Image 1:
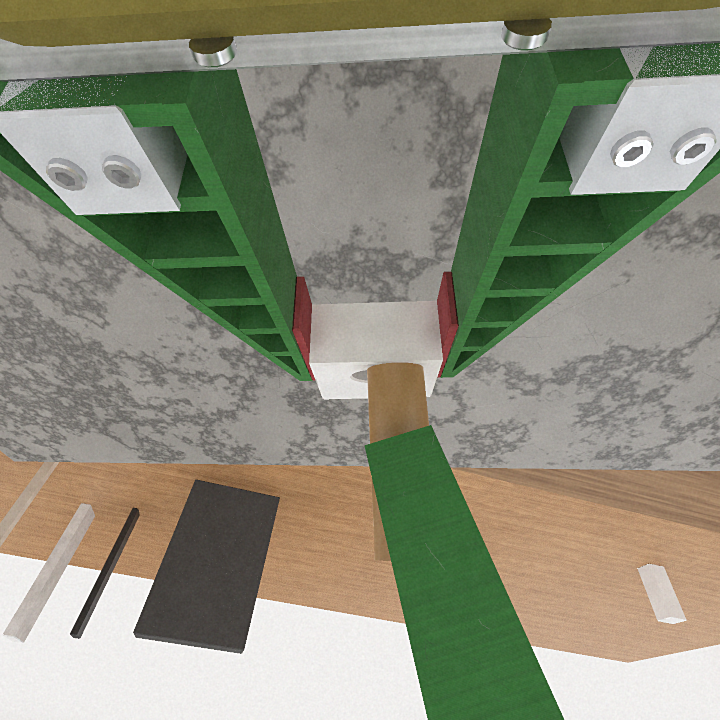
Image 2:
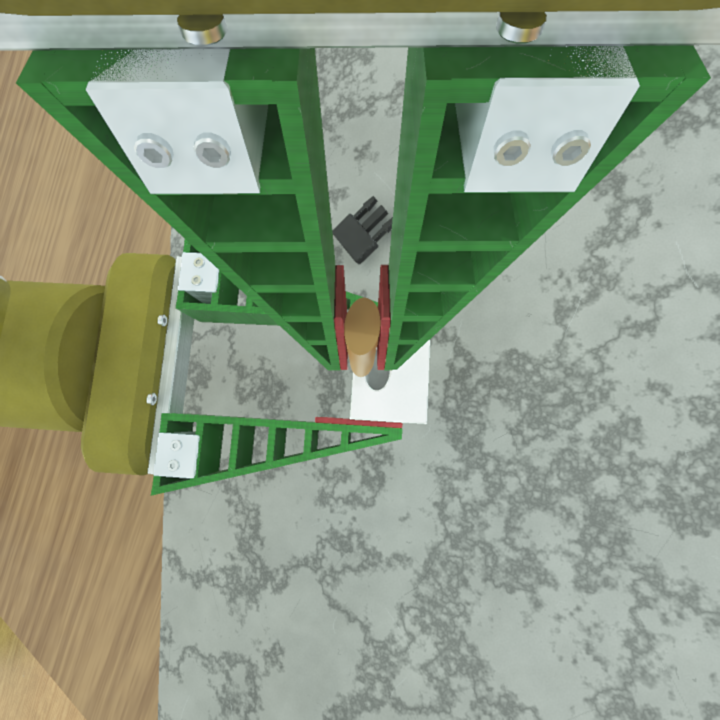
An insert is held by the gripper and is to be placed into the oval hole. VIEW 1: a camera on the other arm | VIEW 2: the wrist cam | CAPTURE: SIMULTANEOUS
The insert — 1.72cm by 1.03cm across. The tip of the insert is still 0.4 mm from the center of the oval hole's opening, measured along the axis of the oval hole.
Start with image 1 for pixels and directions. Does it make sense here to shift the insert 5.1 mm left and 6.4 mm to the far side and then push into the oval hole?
No. Tilt the insert's back end 2.3° to the near side, pivoting on its tip. Roll it 2.5° counterclockwise, as seen from its back end. Then make that move, and guide it straight in.
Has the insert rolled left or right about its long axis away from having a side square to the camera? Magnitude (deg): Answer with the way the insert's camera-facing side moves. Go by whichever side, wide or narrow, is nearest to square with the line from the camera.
Right, 6.0°
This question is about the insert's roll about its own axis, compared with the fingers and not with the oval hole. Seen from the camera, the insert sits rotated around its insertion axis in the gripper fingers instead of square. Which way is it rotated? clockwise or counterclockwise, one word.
clockwise
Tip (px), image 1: (395, 368)
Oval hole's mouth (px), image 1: (379, 376)
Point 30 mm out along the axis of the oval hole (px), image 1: (381, 472)
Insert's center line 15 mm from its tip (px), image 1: (398, 417)
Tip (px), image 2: (362, 356)
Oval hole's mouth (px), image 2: (377, 369)
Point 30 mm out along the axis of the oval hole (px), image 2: (377, 358)
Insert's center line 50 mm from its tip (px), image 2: (362, 327)
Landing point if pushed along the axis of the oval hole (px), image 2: (362, 356)
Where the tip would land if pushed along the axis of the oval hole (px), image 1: (395, 367)
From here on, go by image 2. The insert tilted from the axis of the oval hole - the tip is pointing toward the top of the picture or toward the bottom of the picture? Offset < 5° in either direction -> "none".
none
